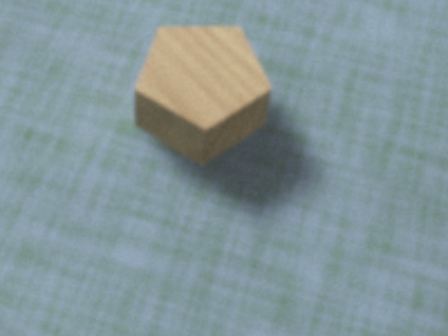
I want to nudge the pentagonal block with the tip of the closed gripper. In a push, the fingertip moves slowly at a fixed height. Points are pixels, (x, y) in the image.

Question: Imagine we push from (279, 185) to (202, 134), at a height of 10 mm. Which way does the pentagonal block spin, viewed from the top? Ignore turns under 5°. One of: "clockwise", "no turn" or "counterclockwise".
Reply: clockwise

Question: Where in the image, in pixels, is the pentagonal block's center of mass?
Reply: (200, 89)

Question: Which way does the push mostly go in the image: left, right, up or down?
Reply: left
